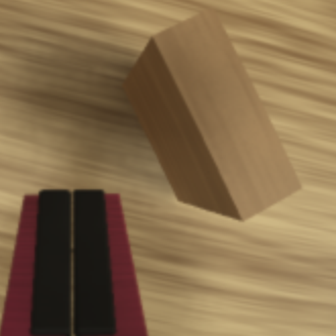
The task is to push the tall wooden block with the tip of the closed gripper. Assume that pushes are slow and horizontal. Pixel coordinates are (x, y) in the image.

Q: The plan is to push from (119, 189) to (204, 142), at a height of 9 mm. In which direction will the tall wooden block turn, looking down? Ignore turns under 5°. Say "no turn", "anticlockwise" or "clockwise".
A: anticlockwise
